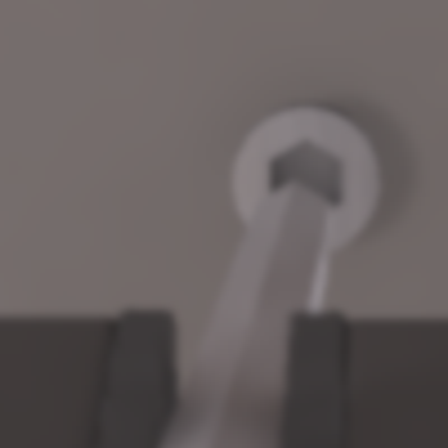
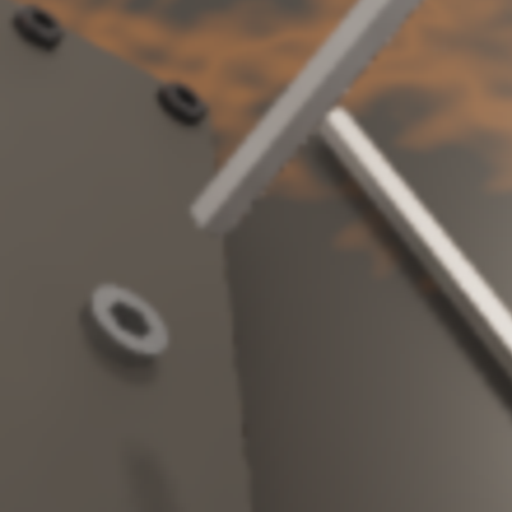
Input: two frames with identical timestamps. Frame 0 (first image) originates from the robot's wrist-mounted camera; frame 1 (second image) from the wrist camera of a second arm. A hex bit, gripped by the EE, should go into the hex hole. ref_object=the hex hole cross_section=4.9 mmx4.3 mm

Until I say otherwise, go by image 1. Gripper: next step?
It's lined up and straight, so push it straight in.

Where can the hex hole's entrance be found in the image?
(305, 181)

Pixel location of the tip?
(293, 224)

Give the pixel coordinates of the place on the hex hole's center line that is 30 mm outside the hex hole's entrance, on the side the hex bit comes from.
(274, 294)

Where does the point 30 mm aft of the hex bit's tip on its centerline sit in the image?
(253, 367)

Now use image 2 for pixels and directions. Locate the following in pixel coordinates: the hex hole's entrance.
(130, 319)

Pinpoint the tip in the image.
(209, 222)

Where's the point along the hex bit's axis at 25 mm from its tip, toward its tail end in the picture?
(376, 18)

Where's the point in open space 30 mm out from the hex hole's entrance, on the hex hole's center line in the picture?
(319, 87)

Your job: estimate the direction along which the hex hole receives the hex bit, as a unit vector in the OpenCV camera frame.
[-0.57, 0.65, 0.50]

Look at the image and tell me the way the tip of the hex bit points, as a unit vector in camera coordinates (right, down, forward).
[-0.57, 0.65, 0.50]

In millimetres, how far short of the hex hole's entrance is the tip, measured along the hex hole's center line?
13.1 mm

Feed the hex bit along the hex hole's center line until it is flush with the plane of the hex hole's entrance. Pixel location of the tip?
(130, 319)

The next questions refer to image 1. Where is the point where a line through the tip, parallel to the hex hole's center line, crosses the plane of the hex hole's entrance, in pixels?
(305, 181)
